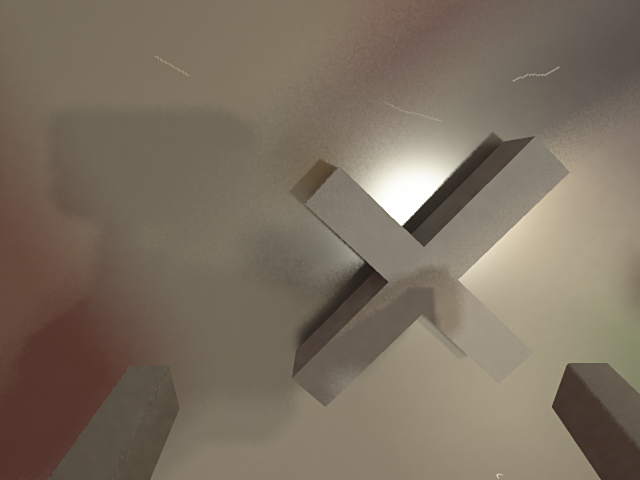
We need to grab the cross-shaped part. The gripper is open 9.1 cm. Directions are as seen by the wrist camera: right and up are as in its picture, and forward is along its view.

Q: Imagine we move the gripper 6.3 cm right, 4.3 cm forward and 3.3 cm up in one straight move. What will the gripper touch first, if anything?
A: Nothing

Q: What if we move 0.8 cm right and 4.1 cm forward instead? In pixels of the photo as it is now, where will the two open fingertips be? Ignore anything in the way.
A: (242, 341) and (504, 339)
